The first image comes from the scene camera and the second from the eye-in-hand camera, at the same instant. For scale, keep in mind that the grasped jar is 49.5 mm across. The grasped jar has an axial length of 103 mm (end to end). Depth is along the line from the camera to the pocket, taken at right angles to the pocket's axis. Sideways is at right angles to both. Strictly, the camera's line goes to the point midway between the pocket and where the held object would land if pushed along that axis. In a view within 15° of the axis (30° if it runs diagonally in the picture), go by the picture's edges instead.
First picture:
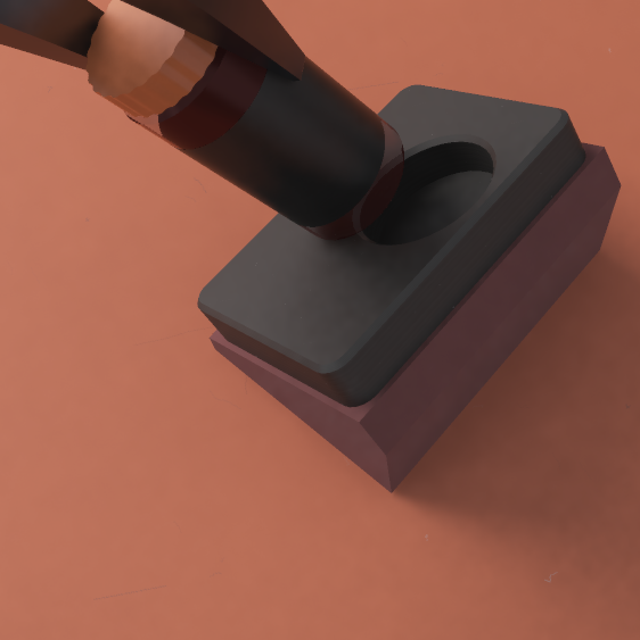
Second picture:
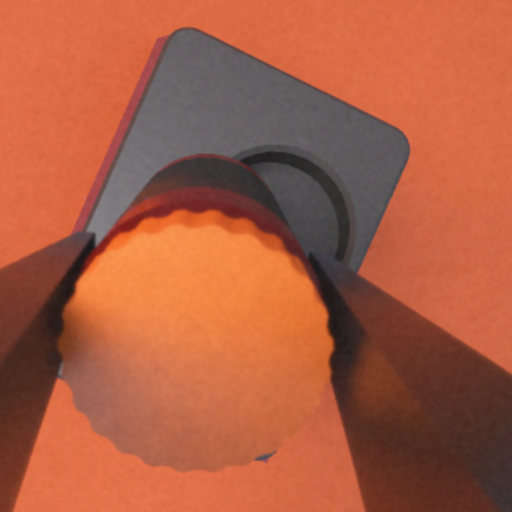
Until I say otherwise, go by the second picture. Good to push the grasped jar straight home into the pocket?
Not yet. Swing the grasped jar's rear end 3° to the right and 20° toward the top of the picture, pivoting on its leading end. Shift the grasped jar 25.1 mm to the right and 2.3 mm toward the top of the picture. Then push it straight in.
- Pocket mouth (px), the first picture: (422, 187)
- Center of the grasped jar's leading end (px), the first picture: (353, 181)
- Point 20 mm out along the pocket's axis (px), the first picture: (397, 146)
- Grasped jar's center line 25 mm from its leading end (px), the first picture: (309, 149)
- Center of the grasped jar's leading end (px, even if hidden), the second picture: (207, 229)
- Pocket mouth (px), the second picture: (276, 227)
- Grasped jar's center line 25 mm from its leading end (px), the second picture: (206, 247)
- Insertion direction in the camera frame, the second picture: [-0.08, -0.05, 1.00]
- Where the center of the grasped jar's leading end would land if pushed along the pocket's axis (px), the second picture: (206, 232)
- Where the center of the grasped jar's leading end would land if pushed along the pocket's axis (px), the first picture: (365, 199)
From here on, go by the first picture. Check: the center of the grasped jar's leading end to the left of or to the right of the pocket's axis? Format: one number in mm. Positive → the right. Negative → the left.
-20.4
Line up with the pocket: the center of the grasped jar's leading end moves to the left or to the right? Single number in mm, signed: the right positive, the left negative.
20.4
